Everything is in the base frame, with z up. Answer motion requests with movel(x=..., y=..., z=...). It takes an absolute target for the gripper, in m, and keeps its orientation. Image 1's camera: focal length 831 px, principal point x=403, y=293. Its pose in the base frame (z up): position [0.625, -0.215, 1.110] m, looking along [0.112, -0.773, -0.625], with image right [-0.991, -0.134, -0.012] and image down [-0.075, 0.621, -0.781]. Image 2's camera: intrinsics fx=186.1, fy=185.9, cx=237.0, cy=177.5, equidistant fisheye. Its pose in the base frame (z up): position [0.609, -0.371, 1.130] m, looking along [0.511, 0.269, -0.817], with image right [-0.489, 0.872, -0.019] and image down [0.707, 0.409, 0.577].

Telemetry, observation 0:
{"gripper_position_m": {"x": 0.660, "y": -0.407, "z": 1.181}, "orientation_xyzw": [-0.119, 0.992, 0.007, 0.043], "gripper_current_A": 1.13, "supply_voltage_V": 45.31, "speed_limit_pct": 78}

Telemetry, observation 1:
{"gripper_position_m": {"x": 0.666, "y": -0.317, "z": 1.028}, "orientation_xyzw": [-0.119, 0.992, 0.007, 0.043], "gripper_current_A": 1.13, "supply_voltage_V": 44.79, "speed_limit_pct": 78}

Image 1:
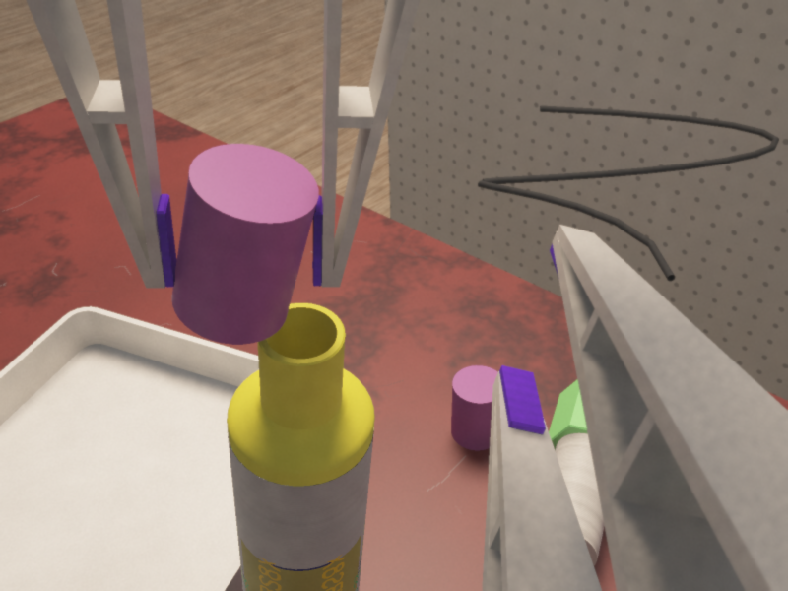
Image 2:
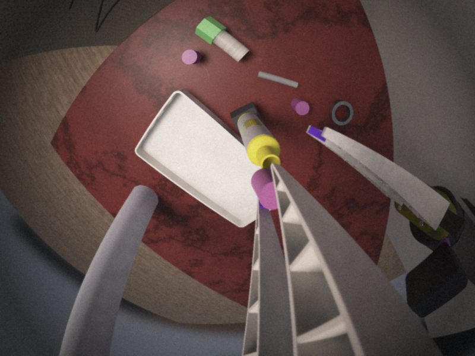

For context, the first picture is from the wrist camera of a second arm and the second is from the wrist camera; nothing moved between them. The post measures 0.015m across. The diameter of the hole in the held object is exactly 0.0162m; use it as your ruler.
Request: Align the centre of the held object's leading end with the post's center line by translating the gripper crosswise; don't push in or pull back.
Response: movel(x=0.654, y=-0.318, z=1.027)
